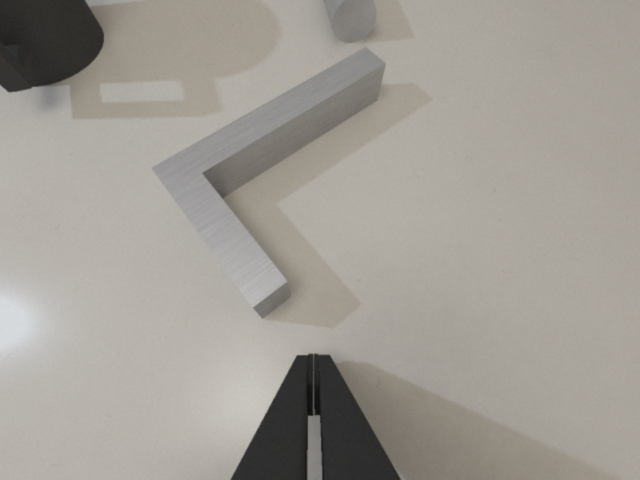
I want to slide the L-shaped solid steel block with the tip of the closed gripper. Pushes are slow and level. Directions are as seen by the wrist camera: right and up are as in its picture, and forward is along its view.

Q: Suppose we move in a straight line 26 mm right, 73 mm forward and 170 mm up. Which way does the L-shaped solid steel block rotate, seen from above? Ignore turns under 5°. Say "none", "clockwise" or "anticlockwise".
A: anticlockwise

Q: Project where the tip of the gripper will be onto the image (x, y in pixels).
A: (355, 53)
